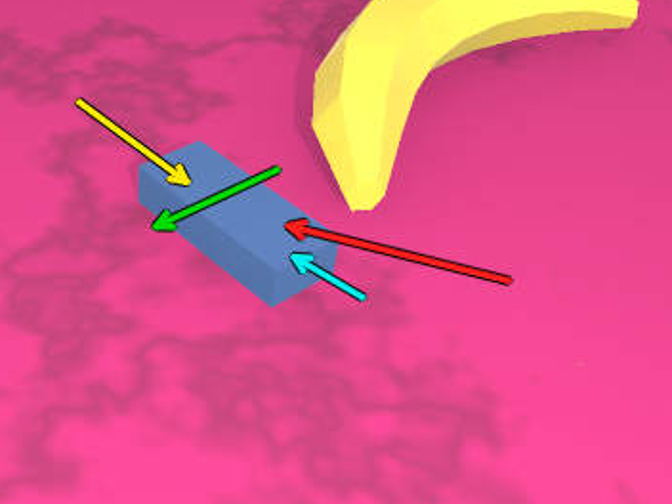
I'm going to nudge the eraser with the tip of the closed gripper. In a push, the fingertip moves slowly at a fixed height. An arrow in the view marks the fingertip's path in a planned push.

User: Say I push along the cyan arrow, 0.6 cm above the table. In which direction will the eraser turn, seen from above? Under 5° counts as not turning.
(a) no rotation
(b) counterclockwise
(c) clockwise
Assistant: a
